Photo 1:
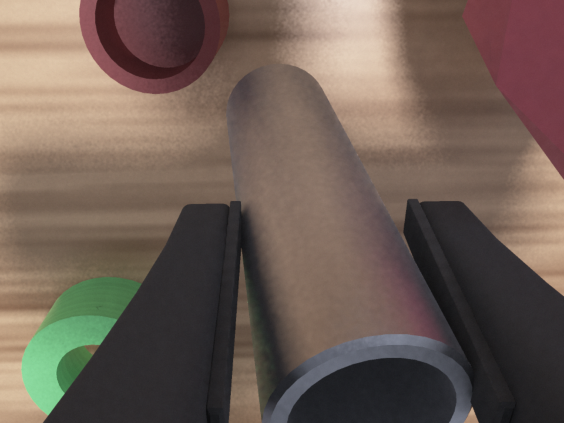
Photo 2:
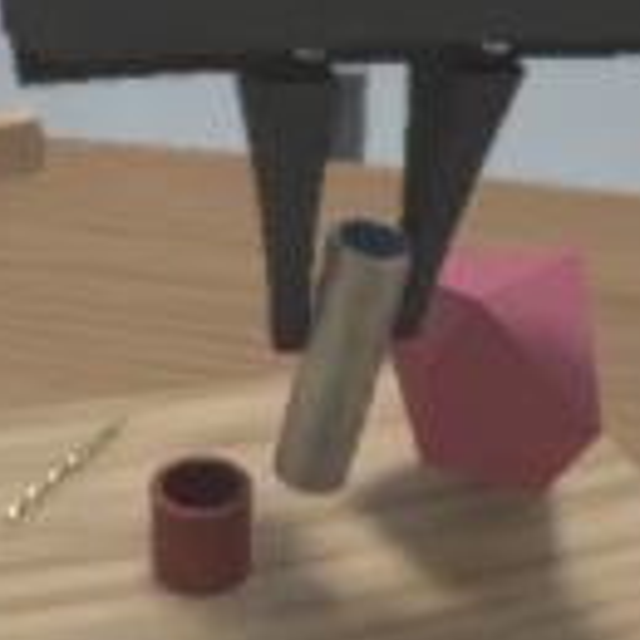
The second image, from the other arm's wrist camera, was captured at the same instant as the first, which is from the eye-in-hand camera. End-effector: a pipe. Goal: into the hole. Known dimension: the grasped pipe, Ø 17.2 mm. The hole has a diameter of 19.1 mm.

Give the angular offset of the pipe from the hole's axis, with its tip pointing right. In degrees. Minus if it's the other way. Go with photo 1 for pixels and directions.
-6
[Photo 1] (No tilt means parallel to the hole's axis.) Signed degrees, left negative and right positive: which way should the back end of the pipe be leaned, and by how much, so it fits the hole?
-6°
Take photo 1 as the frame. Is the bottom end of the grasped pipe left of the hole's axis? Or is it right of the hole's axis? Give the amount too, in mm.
22 mm right
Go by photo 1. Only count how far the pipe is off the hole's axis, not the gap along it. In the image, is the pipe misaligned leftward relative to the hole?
No
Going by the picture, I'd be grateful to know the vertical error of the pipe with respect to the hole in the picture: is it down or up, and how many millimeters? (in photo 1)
Down, 14 mm
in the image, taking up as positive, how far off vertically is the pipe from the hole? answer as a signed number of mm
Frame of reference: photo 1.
-14 mm
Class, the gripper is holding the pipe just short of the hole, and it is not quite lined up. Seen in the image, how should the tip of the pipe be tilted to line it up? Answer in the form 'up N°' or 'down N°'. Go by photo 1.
down 9°
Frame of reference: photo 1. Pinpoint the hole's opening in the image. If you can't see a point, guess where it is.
[150, 24]
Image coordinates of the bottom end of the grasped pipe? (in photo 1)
[277, 113]
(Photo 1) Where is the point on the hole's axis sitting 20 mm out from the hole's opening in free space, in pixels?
[122, 37]
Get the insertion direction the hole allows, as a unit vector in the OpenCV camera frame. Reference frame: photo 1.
[-0.03, -0.40, 0.91]
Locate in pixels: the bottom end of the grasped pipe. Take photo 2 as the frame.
[310, 469]
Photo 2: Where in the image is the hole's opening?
[200, 485]
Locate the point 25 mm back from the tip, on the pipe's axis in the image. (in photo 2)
[334, 382]
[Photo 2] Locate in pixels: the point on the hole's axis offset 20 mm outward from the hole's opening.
[200, 413]
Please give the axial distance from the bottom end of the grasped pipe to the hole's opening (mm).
10
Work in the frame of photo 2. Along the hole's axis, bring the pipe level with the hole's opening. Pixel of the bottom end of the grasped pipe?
[308, 505]
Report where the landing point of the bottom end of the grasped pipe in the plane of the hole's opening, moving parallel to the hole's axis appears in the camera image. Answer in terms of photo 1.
[276, 100]
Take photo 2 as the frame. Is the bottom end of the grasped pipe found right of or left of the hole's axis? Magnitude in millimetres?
25 mm right
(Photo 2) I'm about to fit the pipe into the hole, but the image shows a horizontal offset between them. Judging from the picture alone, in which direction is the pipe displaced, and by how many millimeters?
Right, 25 mm.
